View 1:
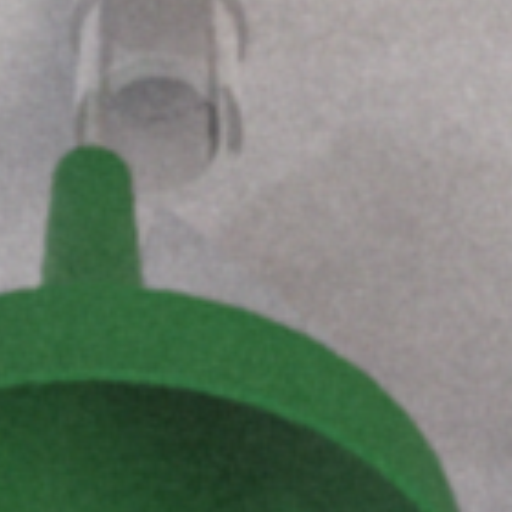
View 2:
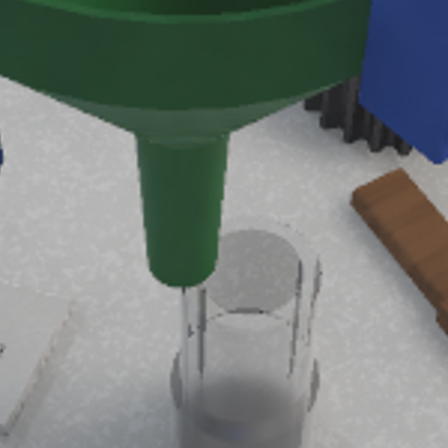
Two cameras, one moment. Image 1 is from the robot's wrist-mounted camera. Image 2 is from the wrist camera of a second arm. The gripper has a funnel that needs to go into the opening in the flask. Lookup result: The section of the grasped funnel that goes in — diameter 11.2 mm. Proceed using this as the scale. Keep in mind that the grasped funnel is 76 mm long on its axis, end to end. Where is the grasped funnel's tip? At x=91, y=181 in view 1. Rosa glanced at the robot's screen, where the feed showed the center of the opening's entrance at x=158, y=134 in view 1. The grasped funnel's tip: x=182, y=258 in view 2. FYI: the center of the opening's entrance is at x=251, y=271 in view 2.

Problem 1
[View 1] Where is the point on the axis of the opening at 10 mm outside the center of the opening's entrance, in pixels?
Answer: x=157, y=179
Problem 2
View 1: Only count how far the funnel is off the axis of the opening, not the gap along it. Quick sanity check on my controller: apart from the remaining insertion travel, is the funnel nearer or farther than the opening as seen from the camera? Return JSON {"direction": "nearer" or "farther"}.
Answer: {"direction": "farther"}
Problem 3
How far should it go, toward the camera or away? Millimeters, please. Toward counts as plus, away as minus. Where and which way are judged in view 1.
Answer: +6 mm
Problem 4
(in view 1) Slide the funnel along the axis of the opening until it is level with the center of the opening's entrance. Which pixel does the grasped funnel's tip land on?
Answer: x=91, y=180
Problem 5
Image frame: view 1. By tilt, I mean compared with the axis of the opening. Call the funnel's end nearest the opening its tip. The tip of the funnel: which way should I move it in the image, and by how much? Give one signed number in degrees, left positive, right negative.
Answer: -2°
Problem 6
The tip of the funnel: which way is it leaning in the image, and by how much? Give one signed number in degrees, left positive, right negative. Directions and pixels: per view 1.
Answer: 2°
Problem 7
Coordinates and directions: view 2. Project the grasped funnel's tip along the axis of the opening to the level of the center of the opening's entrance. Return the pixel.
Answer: x=182, y=260
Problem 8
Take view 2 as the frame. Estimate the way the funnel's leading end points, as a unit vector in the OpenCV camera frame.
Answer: [-0.11, 0.69, 0.72]
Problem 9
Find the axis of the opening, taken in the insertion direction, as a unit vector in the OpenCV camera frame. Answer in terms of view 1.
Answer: [0.01, -0.60, 0.80]
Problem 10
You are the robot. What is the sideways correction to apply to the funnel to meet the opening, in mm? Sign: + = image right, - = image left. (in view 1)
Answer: +7 mm
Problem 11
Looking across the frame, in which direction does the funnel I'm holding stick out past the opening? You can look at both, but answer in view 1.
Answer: To the left.
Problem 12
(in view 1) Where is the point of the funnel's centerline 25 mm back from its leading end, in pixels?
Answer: x=91, y=309
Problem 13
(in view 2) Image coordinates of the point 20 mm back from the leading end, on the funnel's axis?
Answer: x=182, y=164
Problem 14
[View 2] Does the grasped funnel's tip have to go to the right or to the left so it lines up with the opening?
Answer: Right
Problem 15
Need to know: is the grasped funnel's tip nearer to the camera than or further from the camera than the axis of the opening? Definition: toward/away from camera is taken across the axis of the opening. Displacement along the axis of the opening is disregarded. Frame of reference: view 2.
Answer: Further
